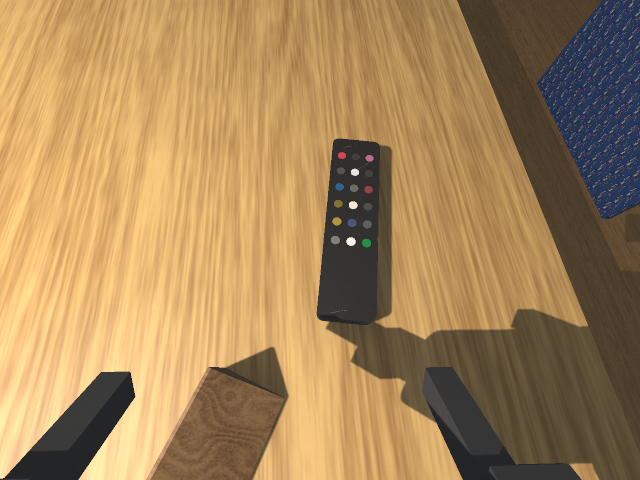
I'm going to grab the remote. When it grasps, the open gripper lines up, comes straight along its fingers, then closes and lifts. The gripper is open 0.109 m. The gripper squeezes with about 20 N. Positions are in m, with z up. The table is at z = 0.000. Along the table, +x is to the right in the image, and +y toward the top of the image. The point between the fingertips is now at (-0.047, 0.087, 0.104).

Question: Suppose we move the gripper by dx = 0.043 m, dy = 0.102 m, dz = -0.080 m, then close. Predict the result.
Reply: The fingers miss it, and close on air.
